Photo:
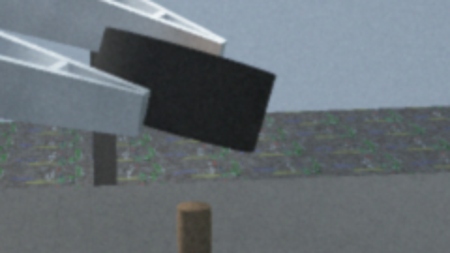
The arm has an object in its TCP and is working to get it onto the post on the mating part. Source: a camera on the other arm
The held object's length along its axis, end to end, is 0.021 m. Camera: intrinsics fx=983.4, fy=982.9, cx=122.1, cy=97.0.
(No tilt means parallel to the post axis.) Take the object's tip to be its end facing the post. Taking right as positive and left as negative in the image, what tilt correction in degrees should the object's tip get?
17°
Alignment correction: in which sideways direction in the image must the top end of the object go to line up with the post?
Left
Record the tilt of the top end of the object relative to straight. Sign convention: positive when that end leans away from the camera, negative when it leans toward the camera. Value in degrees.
9°
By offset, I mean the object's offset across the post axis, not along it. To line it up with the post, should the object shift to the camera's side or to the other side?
the camera's side
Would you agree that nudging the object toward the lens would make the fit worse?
No
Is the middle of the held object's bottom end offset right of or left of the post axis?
Left
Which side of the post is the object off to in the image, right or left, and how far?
Left, 6.3 mm
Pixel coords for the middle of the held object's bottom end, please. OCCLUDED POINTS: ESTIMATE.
(168, 128)
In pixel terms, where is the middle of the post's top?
(194, 206)
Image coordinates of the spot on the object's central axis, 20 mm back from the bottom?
(189, 55)
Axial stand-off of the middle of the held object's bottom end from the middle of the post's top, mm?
19.6 mm
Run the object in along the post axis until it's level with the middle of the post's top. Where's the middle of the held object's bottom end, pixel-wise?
(169, 201)
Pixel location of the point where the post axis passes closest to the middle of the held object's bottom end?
(192, 132)
